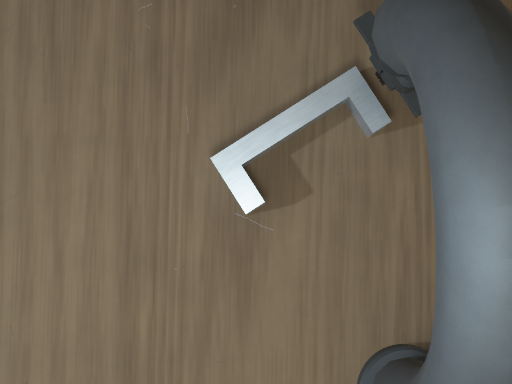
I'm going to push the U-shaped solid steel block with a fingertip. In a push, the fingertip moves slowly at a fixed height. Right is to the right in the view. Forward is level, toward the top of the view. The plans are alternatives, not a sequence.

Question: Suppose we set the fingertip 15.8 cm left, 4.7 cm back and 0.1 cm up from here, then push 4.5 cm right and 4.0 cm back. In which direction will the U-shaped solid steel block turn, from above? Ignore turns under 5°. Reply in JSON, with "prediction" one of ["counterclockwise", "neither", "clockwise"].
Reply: {"prediction": "counterclockwise"}

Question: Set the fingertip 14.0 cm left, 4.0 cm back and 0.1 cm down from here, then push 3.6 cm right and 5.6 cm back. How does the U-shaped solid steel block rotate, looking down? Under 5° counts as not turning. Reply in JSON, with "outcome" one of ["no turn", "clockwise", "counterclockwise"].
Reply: {"outcome": "counterclockwise"}

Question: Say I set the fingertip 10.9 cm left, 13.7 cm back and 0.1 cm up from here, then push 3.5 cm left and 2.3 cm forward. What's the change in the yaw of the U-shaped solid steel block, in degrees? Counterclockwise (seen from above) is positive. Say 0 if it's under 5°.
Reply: -15
